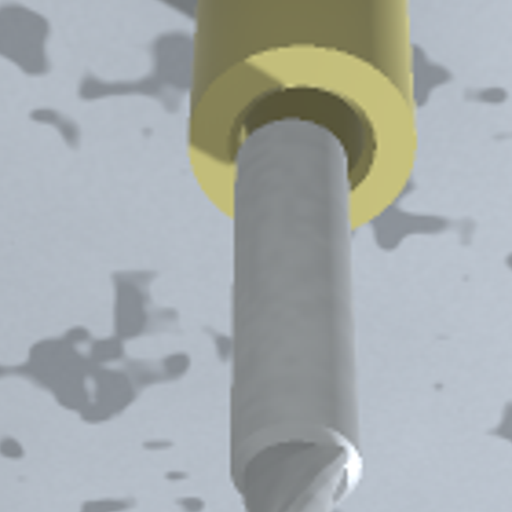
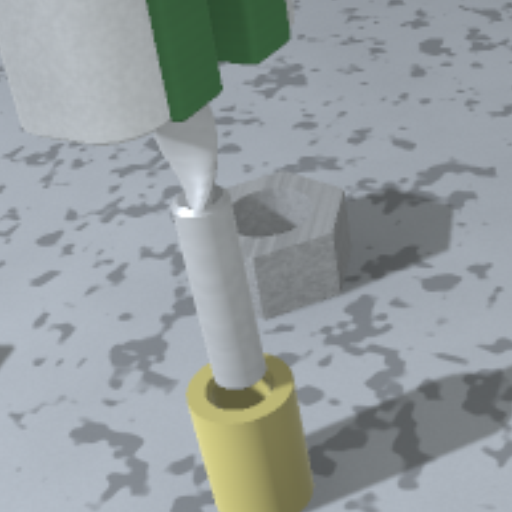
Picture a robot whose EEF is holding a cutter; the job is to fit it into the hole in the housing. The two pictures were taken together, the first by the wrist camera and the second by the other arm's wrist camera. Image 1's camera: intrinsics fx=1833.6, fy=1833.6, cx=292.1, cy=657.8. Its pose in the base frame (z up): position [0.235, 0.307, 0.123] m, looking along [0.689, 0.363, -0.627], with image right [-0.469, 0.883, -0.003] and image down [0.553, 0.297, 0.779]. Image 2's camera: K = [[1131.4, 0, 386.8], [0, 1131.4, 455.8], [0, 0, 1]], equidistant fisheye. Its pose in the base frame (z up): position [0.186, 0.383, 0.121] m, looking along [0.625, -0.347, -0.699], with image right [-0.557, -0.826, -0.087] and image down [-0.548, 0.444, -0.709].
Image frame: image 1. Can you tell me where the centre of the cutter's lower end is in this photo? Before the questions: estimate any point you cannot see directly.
(291, 160)

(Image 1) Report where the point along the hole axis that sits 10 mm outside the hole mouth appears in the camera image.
(302, 243)

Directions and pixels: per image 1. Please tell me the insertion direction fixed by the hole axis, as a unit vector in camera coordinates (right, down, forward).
[0.00, -0.78, 0.63]

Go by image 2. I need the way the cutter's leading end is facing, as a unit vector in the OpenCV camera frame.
[0.09, 0.70, 0.71]

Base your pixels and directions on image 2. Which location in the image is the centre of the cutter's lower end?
(240, 375)

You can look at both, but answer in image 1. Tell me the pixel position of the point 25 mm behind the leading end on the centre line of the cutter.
(294, 426)

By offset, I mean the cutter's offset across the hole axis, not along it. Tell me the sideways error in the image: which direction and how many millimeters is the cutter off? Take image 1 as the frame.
Left, 0.7 mm

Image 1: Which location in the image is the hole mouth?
(302, 147)

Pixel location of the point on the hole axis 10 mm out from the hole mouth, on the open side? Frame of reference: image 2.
(226, 329)

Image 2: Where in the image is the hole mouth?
(239, 386)

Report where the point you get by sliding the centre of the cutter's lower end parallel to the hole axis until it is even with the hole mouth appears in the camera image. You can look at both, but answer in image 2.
(242, 383)

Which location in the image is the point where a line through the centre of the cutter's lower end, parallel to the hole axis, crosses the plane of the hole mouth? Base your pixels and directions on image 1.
(291, 146)

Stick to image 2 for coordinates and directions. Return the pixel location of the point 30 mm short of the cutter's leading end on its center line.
(198, 190)

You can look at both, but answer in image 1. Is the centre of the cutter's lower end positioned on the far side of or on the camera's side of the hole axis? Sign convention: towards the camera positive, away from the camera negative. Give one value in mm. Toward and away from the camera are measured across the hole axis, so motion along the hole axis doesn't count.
0.0

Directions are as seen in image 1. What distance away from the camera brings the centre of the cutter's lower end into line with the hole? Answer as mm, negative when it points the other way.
0.0
